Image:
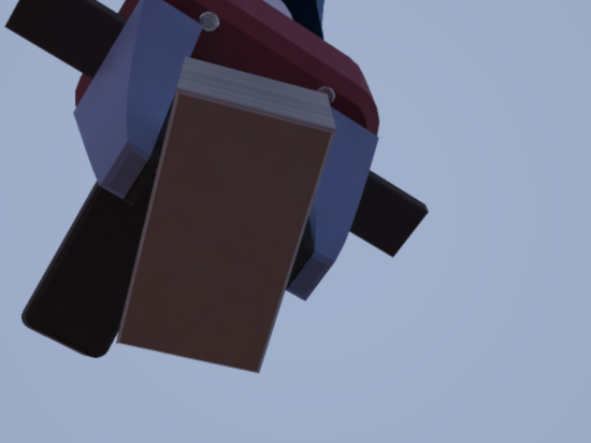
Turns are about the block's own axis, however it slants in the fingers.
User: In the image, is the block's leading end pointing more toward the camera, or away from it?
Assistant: toward

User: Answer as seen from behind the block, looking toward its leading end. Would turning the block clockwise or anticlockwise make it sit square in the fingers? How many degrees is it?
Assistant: anticlockwise, 18°
